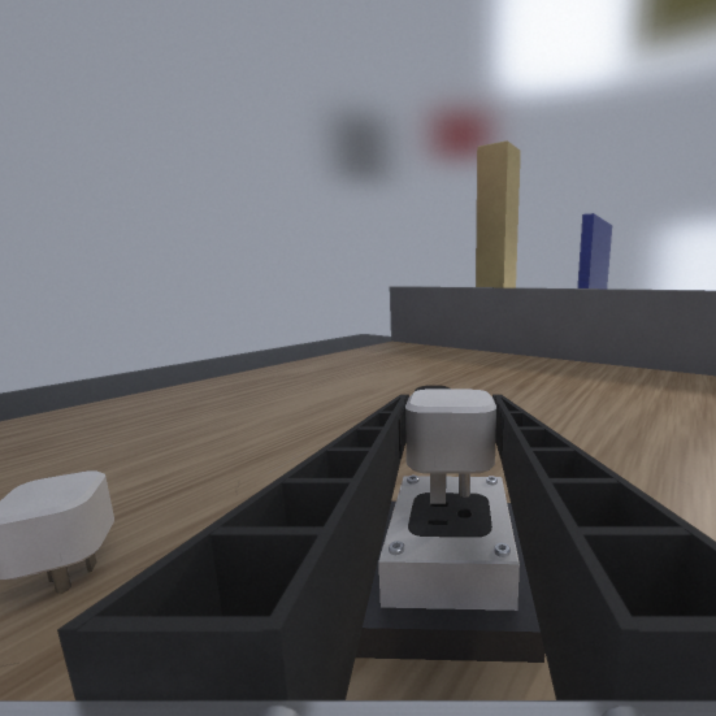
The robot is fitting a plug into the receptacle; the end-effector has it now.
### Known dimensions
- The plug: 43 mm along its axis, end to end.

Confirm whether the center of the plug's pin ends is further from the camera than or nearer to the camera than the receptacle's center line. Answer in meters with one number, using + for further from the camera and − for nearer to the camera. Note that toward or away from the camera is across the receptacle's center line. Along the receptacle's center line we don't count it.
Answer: 0.001

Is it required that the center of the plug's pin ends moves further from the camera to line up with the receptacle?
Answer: no

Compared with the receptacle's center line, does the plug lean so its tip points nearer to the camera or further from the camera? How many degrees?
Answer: nearer, 3°
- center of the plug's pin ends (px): [450, 495]
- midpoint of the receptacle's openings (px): [450, 512]
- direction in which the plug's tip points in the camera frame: [0.00, 0.99, 0.16]
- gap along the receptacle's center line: 0.007 m
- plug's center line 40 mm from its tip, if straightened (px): [450, 405]
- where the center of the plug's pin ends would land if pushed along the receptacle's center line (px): [450, 510]
